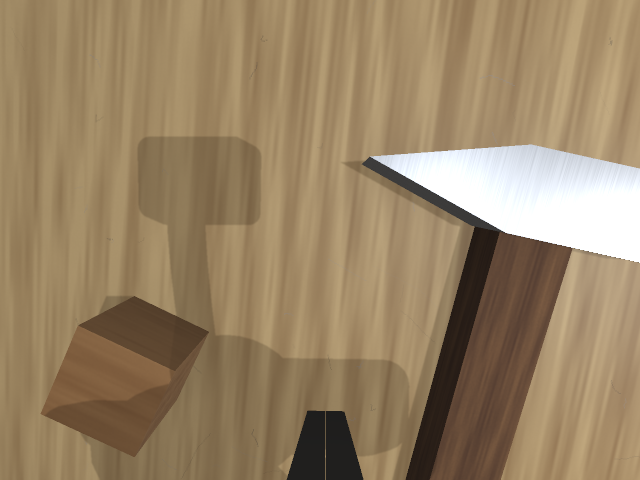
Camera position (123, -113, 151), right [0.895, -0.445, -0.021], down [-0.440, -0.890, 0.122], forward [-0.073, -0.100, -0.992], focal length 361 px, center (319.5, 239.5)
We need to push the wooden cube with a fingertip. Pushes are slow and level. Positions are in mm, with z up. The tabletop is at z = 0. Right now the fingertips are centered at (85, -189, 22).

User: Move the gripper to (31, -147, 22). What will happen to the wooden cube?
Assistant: It slides along with almost no turn.
